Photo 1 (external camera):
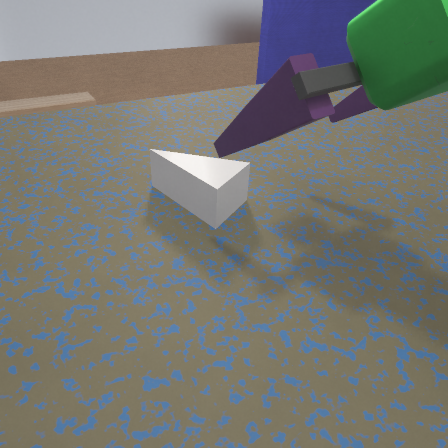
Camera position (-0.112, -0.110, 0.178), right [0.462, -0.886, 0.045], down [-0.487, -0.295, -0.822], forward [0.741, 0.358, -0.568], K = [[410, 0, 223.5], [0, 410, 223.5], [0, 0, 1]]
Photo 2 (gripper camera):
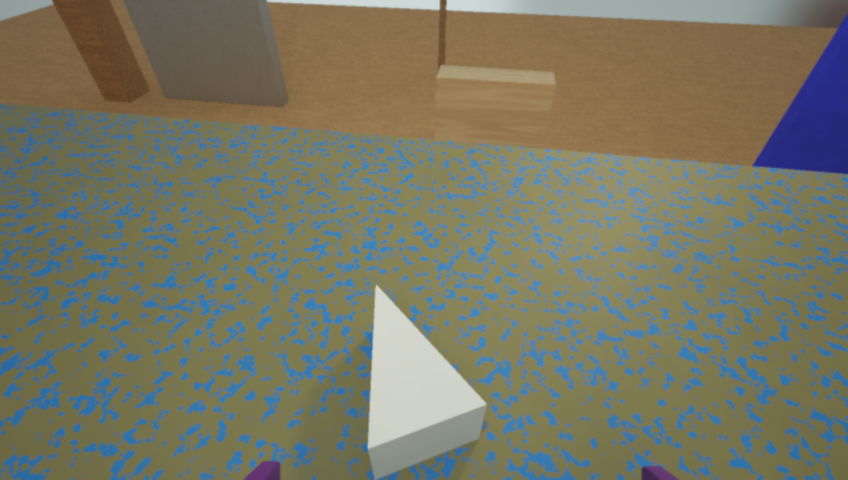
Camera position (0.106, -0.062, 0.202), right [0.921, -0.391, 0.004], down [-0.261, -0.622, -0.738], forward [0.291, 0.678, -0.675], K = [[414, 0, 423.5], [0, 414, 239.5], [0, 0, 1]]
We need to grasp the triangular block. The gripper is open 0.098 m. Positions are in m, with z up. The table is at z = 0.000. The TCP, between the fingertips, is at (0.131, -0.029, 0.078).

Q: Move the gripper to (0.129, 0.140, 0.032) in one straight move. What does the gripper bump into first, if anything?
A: Nothing

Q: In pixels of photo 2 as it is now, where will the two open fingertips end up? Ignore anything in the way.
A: (251, 228) and (409, 230)

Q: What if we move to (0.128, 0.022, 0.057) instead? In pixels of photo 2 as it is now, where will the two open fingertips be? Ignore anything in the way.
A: (264, 364) and (516, 367)

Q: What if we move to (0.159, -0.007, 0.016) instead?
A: (372, 445) and (600, 447)
